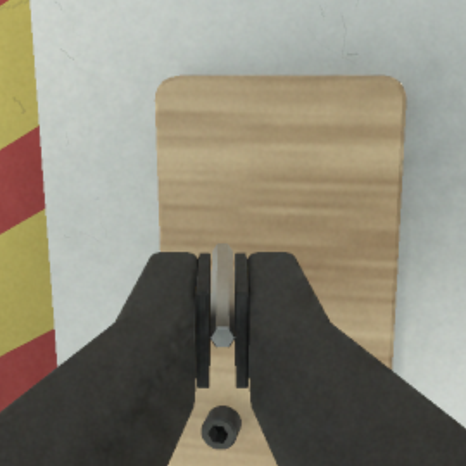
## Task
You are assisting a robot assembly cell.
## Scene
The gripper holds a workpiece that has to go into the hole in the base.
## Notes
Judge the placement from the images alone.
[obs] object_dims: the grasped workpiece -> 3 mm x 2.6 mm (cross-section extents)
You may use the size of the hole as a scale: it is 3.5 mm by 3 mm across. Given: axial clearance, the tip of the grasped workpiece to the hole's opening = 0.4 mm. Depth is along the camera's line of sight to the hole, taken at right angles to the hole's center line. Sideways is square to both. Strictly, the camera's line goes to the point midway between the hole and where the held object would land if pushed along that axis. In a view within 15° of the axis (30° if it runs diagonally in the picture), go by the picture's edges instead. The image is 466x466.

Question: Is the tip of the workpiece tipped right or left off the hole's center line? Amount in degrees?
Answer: 12.2 degrees left

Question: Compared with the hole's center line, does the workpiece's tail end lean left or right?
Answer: right

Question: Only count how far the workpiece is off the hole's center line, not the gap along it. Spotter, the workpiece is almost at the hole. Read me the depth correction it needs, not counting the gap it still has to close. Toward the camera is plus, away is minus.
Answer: -27.4 mm

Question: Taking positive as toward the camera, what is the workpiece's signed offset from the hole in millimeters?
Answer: +27.4 mm
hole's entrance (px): [218, 434]
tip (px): [222, 251]
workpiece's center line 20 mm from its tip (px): [222, 299]
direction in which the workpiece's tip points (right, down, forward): [0.00, -0.35, 0.94]
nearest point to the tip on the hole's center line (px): [217, 435]
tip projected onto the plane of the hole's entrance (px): [223, 250]
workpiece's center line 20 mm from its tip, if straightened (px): [189, 290]
